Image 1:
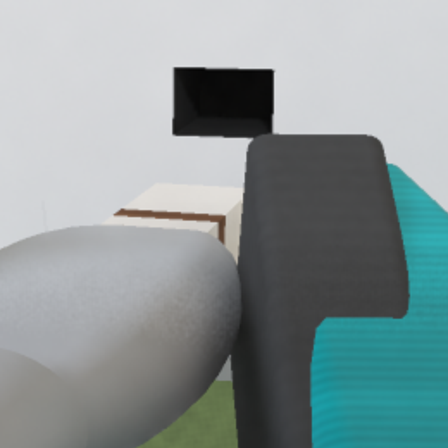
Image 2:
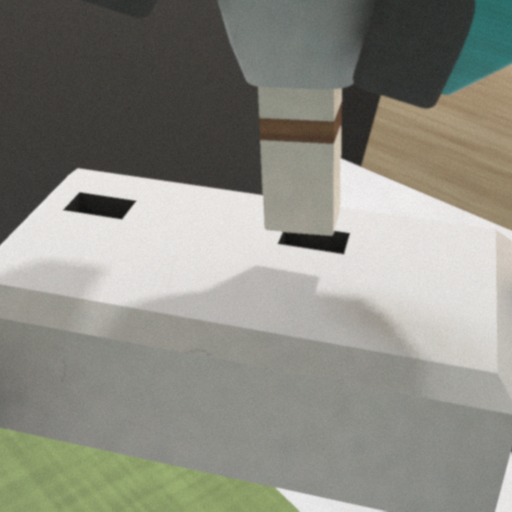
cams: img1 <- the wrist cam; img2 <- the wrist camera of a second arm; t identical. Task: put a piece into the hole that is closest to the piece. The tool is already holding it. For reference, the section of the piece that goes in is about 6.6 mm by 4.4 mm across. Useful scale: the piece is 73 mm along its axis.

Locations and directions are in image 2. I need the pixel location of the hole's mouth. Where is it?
(314, 238)

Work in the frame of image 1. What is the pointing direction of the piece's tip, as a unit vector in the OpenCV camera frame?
[0.32, -0.12, 0.94]

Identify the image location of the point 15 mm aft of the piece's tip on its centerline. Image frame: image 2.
(300, 74)

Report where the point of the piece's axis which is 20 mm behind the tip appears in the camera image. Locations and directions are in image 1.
(129, 285)

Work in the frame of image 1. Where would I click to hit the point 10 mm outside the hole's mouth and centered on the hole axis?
(204, 116)

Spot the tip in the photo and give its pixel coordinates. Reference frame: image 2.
(302, 221)

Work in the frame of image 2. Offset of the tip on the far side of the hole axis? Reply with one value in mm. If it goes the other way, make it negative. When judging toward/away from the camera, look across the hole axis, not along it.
-7.2

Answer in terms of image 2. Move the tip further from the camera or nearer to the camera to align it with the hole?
further

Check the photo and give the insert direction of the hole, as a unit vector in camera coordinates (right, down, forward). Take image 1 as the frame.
[0.24, -0.07, 0.97]

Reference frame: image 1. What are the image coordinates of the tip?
(205, 216)

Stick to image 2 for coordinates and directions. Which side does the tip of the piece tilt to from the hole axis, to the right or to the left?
right

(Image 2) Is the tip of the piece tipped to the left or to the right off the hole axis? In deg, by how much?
5.2° right

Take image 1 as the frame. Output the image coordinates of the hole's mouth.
(223, 102)

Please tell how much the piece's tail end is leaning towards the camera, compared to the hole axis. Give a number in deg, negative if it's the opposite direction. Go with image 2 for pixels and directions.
2.2

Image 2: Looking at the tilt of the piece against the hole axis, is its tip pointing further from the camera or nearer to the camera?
further

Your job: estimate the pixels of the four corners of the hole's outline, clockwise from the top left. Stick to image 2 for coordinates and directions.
(286, 223), (350, 232), (344, 254), (277, 244)

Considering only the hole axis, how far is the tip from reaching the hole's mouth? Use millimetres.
5.7 mm

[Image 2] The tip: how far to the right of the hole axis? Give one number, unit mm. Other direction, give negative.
-1.3

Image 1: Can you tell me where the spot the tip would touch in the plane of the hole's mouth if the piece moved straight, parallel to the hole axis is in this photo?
(215, 204)

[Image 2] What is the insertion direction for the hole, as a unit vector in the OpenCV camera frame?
[-0.03, 0.86, 0.50]

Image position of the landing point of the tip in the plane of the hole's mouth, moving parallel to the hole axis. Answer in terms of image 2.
(298, 272)

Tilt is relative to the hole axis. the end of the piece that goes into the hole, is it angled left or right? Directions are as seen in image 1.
right
